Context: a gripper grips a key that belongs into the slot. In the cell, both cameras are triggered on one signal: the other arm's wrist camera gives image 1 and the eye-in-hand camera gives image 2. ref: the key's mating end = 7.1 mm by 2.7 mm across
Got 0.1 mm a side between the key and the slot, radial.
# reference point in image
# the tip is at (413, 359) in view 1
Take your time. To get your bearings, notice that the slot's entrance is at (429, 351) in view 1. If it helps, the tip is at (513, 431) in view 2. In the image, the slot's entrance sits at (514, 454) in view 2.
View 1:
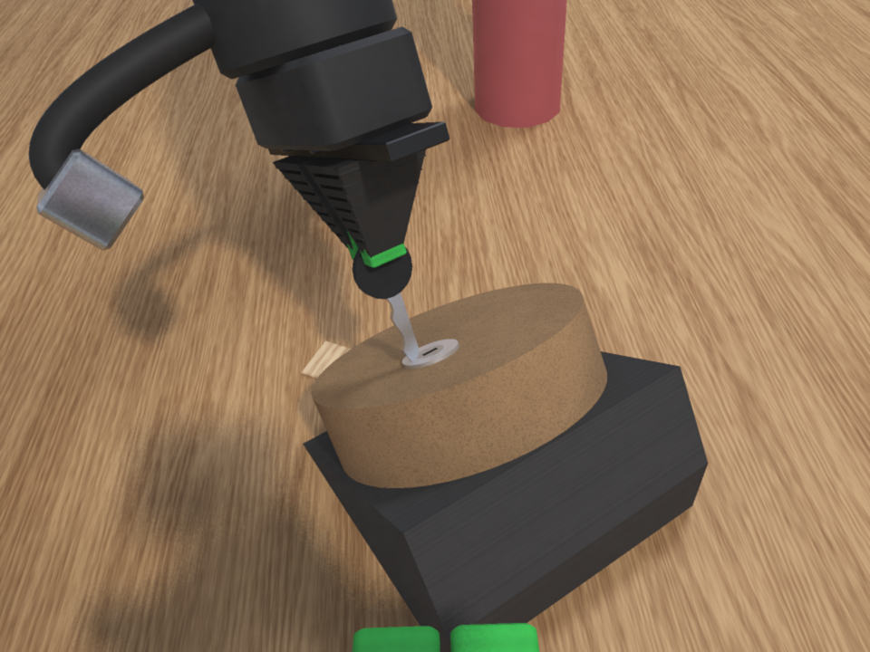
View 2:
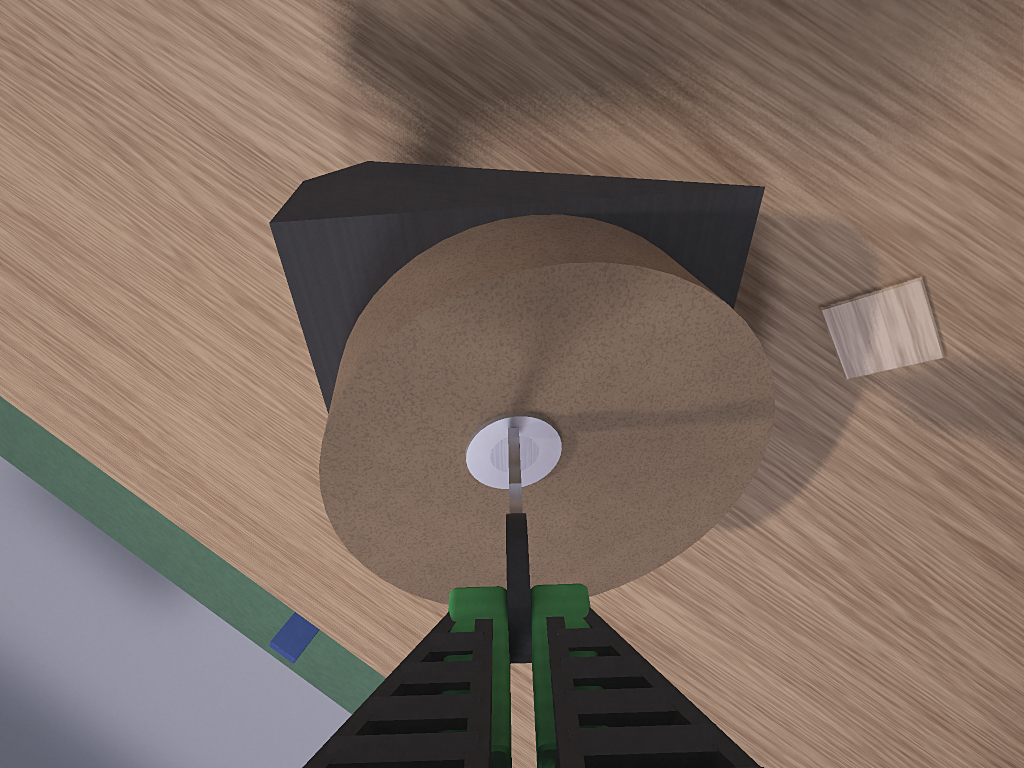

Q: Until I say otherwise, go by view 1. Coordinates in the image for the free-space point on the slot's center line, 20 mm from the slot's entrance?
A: (413, 309)
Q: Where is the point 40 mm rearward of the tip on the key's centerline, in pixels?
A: (385, 275)
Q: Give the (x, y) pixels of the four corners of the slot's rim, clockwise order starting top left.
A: (421, 355), (435, 347), (438, 348), (424, 355)
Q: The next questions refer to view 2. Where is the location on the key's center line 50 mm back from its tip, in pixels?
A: (519, 620)
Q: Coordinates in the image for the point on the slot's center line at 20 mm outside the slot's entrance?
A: (529, 512)
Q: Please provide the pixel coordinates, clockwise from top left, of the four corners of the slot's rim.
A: (508, 445), (519, 443), (520, 463), (509, 465)
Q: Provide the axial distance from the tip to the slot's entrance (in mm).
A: 0.4 mm
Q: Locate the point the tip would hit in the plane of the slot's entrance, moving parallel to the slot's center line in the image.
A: (513, 430)
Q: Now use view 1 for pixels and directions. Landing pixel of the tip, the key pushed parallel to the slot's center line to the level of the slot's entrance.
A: (413, 360)
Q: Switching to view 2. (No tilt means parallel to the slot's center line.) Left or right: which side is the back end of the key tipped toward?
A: Left
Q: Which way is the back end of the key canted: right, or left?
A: It's canted left.
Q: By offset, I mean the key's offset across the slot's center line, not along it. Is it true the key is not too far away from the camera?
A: Yes
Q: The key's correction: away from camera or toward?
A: Away from the camera.
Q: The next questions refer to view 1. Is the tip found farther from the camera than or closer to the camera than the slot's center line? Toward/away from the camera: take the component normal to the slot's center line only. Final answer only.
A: closer
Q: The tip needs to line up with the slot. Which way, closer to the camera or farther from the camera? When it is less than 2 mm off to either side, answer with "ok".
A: farther
